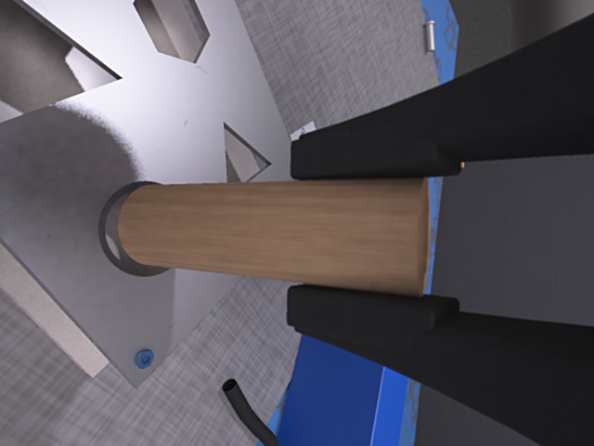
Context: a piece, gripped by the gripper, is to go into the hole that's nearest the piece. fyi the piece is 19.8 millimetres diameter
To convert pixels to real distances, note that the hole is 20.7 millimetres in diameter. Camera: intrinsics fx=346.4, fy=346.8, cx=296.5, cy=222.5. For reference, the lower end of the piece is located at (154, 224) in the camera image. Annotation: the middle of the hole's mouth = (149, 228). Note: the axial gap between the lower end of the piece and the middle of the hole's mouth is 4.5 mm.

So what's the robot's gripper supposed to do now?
Swing the piece's rear end 14 degrees closer to the camera, pivoting on its leading end. Shift the piece 1.0 mm down in the image and 1.2 mm farther from the camera. Then slide it straight in.
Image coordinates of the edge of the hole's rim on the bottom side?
(148, 268)
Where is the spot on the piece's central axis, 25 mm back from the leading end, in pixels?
(236, 228)
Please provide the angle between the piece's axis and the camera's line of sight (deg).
41
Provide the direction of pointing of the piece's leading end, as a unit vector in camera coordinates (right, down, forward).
[-0.90, -0.03, 0.44]
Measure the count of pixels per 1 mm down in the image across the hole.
3.9
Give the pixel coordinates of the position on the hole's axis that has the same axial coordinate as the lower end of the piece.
(158, 229)
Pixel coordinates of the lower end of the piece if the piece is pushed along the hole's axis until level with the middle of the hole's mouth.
(145, 224)
